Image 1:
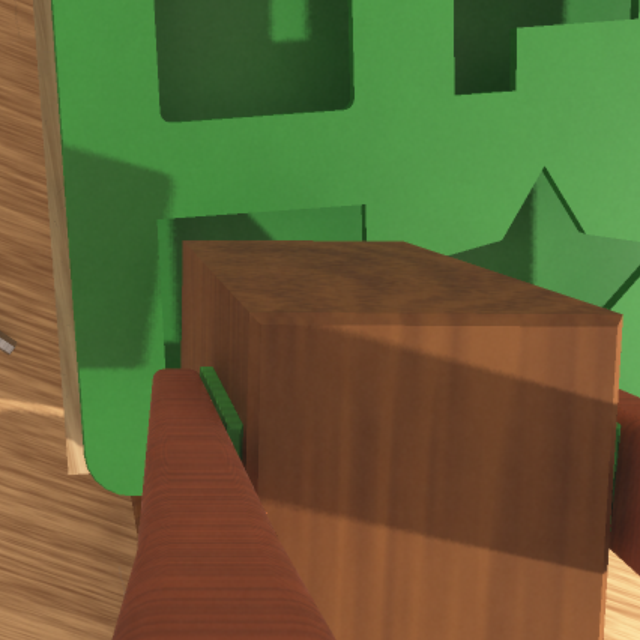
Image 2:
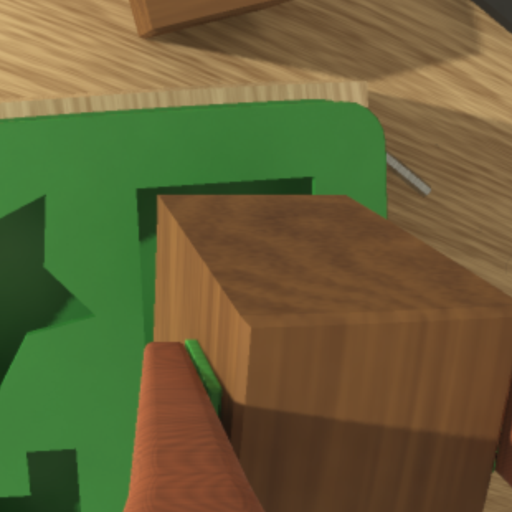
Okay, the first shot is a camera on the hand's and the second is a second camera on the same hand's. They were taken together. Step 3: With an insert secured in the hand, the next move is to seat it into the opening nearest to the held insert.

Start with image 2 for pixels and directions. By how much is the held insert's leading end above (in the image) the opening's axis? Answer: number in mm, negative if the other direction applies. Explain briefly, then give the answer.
Tip at (247, 286), opening at (230, 271)
Gap along the axis ≈ 20.7 mm
Pushed straight in, it lands at (230, 266)
Its miss has a component of 5.8 px up in the image
Scale that way ≈ 3.98 px/mm
Offset = 5.8 / 3.98 = 1.5 mm
Final answer: 1.5
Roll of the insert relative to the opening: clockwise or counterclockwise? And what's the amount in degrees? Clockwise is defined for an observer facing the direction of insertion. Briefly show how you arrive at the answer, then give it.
Across its tip, its midline runs from (160, 287) to (331, 284)
Matched to the opening, that would run from (160, 294) to (331, 278)
So it's rolled about 4° clockwise
Final answer: clockwise, 4 deg
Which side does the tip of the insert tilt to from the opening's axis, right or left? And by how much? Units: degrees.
left, 2 deg
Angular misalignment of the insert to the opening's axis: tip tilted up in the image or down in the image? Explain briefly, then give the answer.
Tip at (247, 286)
50 mm back along its center line: (316, 376)
If it were straight, that would be at (310, 358)
The difference has a component of 18.8 px down in the image
At about 5.66 px/mm, that's 18.8 / 5.66 = 3.3 mm
Its tail end leans asin(3.3 / 50) = 4° that way, so its tip points up in the image
Final answer: up
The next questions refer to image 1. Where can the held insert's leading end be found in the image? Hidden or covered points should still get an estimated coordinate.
(288, 346)
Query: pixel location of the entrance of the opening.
(265, 313)
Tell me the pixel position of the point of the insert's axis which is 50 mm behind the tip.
(361, 423)
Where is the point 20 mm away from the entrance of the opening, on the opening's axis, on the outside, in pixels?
(286, 338)
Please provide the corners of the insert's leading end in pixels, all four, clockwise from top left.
(188, 245), (394, 246), (387, 446), (185, 444)
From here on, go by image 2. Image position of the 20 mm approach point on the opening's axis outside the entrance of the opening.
(247, 292)
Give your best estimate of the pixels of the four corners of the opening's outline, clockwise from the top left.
(136, 188), (315, 176), (317, 349), (145, 364)
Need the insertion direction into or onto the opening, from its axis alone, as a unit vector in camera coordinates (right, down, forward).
[0.00, -0.17, 0.99]
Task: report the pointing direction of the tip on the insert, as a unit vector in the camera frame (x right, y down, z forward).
[-0.03, -0.23, 0.97]
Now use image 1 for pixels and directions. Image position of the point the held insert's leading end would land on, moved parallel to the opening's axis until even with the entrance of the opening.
(265, 319)
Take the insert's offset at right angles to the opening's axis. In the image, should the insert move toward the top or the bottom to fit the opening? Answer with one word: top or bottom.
top
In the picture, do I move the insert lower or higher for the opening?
Move it higher in the picture.
